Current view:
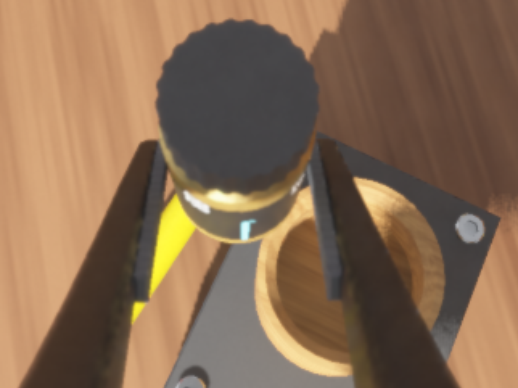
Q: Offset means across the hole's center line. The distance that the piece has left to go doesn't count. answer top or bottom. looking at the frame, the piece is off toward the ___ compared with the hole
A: top
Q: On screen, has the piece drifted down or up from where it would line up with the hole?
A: Up
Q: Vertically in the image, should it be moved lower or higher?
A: Lower
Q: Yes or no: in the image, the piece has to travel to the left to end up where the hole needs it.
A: No
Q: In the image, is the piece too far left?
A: Yes
